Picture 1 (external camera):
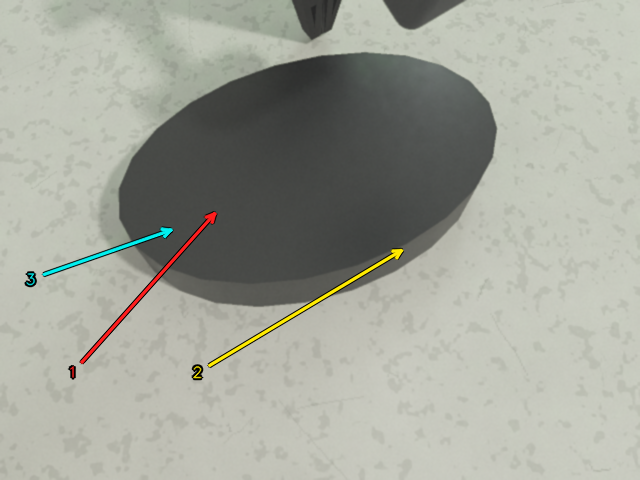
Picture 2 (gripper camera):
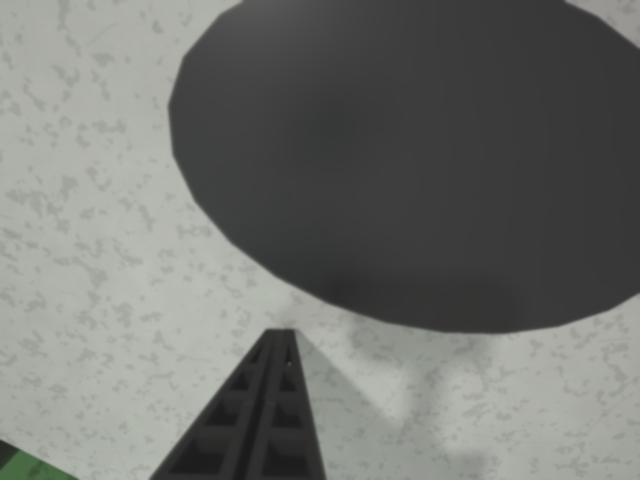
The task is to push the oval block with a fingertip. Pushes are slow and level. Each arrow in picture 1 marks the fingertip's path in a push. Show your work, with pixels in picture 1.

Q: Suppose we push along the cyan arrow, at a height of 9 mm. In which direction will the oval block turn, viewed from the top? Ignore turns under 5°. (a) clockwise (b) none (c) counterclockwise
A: Center of mass: (313, 176)
Path: (44, 274) to (170, 230)
Looking along the push, its line passes 1 mm left of the center of mass.
That leaves almost no lever to turn it.
Answer: b
